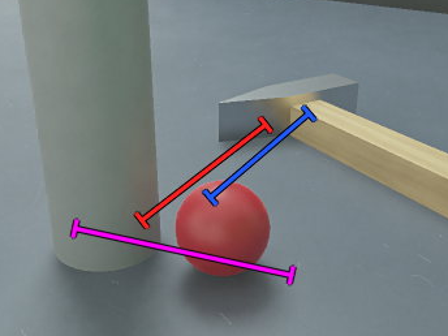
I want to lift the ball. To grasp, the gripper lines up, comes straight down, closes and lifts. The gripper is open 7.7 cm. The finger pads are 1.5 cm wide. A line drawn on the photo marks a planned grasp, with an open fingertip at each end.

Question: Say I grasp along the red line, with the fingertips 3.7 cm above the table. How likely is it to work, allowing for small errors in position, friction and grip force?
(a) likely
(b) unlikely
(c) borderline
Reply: b
